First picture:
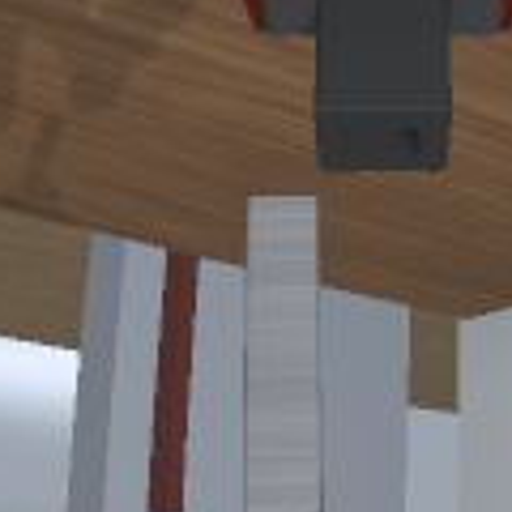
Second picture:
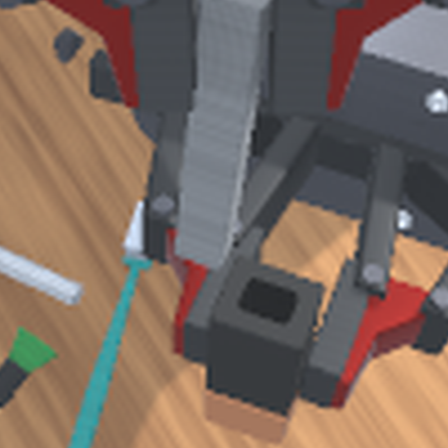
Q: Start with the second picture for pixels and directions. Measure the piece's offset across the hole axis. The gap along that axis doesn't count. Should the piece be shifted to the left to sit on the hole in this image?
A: No

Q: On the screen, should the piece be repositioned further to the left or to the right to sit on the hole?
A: It should be repositioned further to the right.

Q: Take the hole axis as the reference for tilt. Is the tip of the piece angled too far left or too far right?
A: Too far left

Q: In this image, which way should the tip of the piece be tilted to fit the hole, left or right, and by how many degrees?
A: Right, 3 degrees

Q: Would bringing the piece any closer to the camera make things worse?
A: No

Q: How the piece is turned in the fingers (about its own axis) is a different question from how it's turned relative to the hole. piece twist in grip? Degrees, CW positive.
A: +21°

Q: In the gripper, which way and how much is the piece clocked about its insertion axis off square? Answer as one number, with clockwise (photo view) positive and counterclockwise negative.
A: 21°

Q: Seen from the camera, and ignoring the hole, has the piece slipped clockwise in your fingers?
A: Yes
